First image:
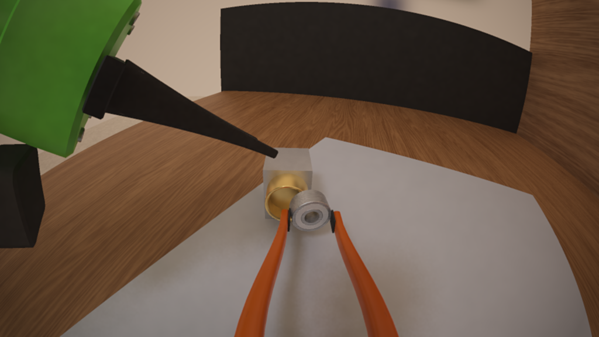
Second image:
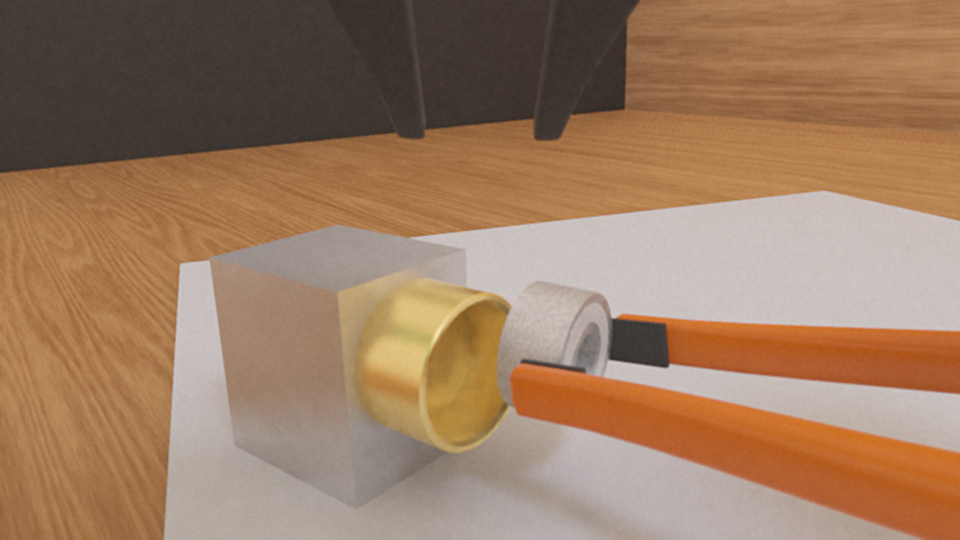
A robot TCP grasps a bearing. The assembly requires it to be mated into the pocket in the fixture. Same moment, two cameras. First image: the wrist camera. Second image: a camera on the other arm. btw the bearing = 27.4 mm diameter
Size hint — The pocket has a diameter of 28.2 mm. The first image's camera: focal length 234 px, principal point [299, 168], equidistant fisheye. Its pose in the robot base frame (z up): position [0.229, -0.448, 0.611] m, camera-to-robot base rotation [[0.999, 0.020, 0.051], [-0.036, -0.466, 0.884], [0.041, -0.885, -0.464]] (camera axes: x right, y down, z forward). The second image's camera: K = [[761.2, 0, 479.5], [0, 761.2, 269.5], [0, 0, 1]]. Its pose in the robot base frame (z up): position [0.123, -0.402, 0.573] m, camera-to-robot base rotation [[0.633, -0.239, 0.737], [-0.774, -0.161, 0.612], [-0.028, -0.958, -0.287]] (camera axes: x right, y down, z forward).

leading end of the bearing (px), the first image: [308, 205]
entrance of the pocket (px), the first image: [287, 205]
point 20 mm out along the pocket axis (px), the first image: [286, 223]
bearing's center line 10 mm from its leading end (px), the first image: [311, 214]
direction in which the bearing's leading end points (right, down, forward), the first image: [-0.17, -0.50, 0.85]
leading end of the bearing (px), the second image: [529, 344]
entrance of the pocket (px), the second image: [477, 373]
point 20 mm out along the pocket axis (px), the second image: [561, 399]
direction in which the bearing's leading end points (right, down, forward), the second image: [-0.85, -0.17, 0.50]
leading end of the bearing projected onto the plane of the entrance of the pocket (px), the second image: [521, 342]
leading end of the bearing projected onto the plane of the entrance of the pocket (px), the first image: [308, 203]
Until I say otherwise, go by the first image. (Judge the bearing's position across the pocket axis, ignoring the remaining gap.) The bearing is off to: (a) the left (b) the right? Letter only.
b
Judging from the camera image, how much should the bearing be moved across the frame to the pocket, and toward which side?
15.1 mm toward the left
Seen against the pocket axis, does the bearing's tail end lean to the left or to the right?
right
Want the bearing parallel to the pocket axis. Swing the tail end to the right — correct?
no
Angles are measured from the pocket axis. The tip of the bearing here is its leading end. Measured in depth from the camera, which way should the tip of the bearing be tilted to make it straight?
Away from the camera
